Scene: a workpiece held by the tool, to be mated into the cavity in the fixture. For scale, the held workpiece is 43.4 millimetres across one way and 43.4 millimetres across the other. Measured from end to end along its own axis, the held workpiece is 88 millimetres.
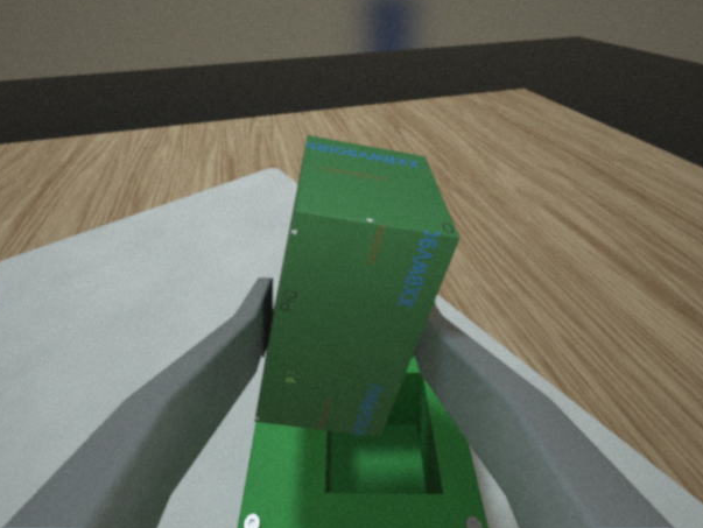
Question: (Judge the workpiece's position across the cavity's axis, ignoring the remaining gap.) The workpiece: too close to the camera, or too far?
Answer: Too far
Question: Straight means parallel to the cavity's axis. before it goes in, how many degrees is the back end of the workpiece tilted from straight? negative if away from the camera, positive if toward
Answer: -4°
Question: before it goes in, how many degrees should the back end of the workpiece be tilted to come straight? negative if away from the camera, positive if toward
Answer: +4°
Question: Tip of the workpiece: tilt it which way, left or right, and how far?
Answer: 13° to the right
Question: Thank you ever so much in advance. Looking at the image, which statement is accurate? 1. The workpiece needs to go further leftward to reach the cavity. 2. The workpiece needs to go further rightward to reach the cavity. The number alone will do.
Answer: 2
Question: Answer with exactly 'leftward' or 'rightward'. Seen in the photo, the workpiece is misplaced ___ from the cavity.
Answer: leftward
